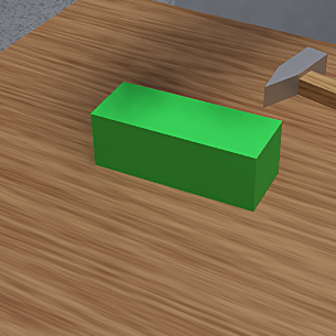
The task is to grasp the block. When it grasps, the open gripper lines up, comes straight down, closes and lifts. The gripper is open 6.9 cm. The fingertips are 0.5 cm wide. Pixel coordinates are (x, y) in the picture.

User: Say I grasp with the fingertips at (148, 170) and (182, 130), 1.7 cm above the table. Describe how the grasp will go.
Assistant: It's held firmly, and lifts cleanly.
